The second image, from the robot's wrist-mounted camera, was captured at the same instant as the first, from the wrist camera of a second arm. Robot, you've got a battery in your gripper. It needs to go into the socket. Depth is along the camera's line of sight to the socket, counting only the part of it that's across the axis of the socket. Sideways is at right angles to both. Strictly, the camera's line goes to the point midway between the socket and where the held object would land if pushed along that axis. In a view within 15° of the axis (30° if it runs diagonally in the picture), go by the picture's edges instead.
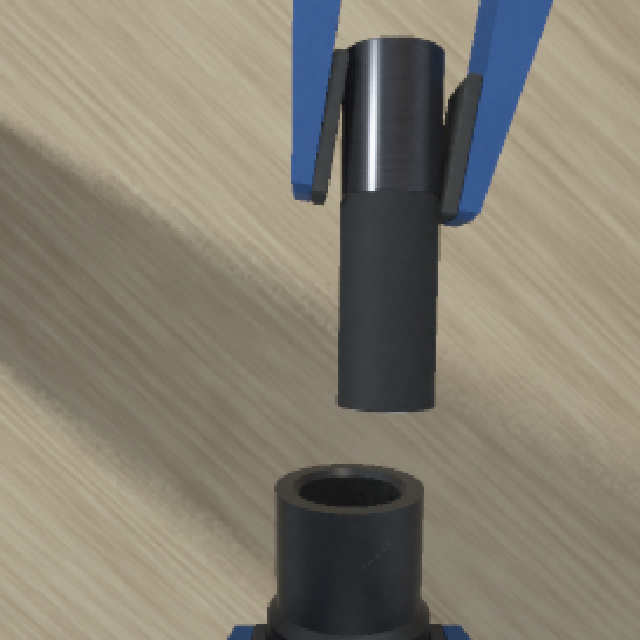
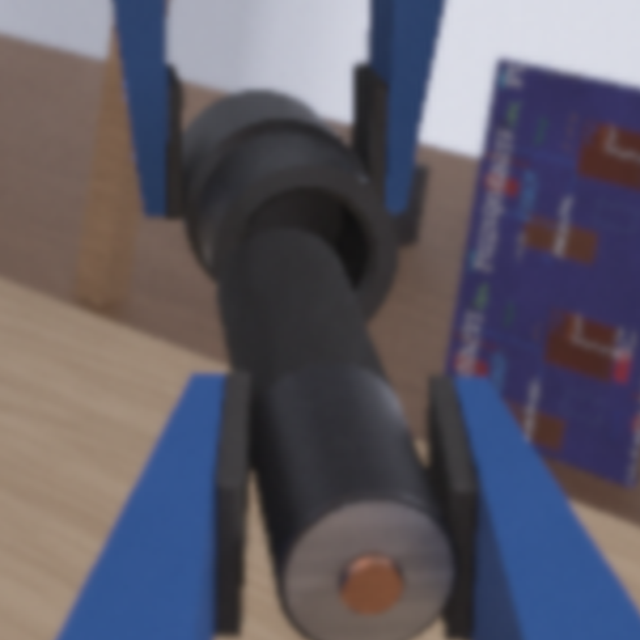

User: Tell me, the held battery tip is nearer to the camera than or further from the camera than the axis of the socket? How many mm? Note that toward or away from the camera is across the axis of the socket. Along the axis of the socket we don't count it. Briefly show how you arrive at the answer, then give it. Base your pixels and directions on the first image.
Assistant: The first image: leading end at x=385, y=407, socket at x=349, y=486
The second image: leading end at x=280, y=287, socket at x=306, y=257
Let g be the gap along the axis, d the offset away from the first image's camera, and s the offset to the right in the first image
s ≈ 5.2 mm
In the first image it looks 11.6 mm out along the axis: 0.94 g + 0.33 d - 0.01 s = 11.6
In the second image it looks 1.3 mm out along the axis: 0.34 g + 0.78 d - 0.53 s = 1.3
Solving: g = 12.5 mm, d = -0.2 mm
So: 0.2 mm nearer
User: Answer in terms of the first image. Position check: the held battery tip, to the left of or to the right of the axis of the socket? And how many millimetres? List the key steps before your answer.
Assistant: Leading end at x=385, y=407, socket at x=349, y=486
Gap along the axis ≈ 12.4 mm
Pushed straight in, it lands at x=383, y=487
Its miss has a component of 34.1 px to the right
Scale that way ≈ 6.61 px/mm
Offset = 34.1 / 6.61 = 5.2 mm
So: 5.2 mm right
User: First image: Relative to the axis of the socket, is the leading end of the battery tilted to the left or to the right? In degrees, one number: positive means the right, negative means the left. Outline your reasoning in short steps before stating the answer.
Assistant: Leading end at x=385, y=407
50 mm back along its center line: x=394, y=52
If it were straight, that would be at x=393, y=38
The difference has a component of 2.5 px to the right
At about 7.37 px/mm, that's 2.5 / 7.37 = 0.3 mm
Its tail end leans asin(0.3 / 50) = 0° that way
So: 0
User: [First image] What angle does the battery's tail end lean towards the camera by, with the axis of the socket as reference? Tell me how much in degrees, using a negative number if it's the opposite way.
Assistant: -8
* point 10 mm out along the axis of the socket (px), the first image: x=350, y=422
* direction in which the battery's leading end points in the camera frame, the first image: [-0.02, 0.99, 0.11]
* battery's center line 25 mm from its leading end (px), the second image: x=316, y=405
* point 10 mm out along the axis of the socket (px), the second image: x=322, y=283
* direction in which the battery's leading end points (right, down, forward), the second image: [-0.12, -0.25, 0.96]
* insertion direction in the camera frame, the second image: [-0.14, -0.12, 0.98]
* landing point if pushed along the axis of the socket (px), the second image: x=263, y=254
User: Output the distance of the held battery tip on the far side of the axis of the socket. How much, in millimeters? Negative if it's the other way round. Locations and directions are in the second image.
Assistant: -2.9
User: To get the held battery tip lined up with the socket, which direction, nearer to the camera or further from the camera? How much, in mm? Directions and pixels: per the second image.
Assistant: 2.9 mm further
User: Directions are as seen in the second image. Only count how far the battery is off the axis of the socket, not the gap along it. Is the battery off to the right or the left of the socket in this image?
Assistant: The left
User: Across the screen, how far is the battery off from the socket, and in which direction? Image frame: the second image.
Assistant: 4.3 mm to the left
